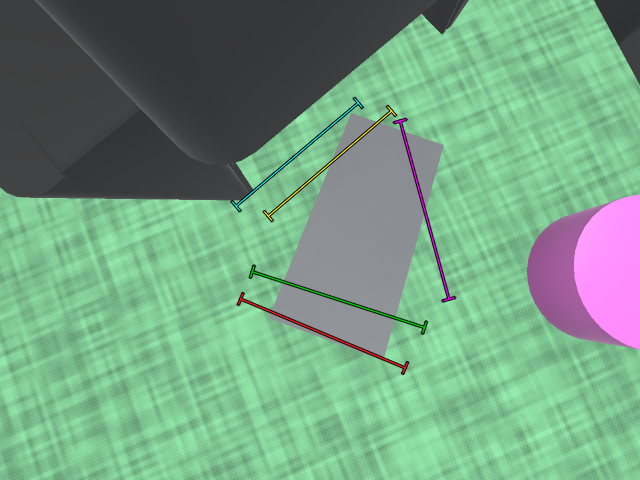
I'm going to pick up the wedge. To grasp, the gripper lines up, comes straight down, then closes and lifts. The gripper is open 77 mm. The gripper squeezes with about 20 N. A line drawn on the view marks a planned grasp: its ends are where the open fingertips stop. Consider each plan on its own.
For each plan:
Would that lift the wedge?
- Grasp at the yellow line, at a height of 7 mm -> No.
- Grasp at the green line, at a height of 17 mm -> Yes.
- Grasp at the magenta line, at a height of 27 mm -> No.
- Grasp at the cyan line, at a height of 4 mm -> No.
